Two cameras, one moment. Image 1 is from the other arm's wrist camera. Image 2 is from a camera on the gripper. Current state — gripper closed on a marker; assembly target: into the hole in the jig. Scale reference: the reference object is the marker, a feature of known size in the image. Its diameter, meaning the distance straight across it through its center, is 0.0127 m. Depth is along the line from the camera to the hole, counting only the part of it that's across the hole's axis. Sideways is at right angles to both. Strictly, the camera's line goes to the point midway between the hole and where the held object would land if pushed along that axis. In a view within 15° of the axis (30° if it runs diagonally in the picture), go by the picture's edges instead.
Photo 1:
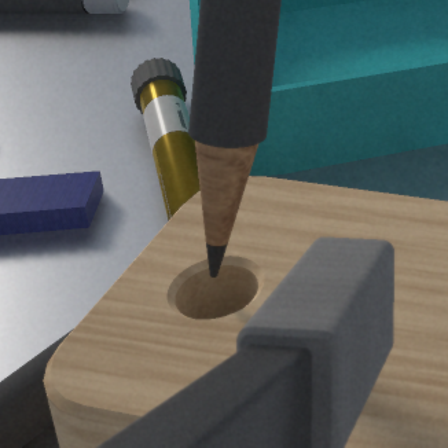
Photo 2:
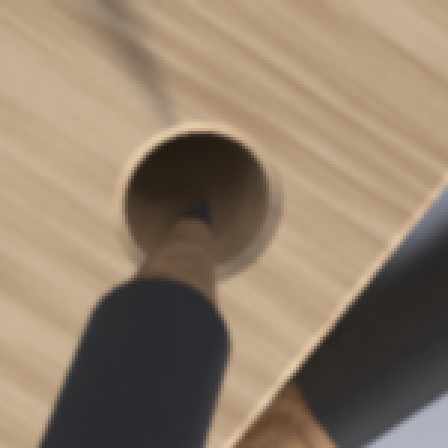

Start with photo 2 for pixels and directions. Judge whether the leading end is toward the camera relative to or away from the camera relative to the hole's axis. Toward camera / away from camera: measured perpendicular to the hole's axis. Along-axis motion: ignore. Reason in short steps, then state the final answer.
Photo 2: leading end at [202, 205], hole at [197, 206]
Photo 1: leading end at [213, 275], hole at [216, 286]
Let g be the gap along the axis, d the offset away from photo 2's camera, and s the offset to the right in photo 2
s ≈ 0.5 mm
In photo 2 it looks 0.1 mm out along the axis: 0.34 g + 0.94 d = 0.1
In photo 1 it looks 1.9 mm out along the axis: 0.79 g + 0.59 d - 0.17 s = 1.9
Solving: g = 3.3 mm, d = -1.1 mm
=> Toward
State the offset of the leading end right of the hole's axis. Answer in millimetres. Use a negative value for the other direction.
0.5
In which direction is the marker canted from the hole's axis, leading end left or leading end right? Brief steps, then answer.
Leading end at [202, 205]
30 mm back along its center line: [149, 365]
If it were straight, that would be at [232, 328]
The difference has a component of 89.3 px left
At about 12.17 px/mm, that's 89.3 / 12.17 = 7.3 mm
Its rear end leans asin(7.3 / 30) = 14° that way, so its leading end points right
=> Right
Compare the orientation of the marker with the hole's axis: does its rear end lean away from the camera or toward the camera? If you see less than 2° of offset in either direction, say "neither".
Away
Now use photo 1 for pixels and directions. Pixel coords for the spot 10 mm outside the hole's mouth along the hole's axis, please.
[208, 239]
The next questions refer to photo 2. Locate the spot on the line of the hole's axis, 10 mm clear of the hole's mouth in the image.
[206, 242]
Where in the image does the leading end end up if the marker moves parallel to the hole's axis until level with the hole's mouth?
[199, 194]
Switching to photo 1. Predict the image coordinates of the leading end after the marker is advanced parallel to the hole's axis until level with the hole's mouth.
[216, 291]
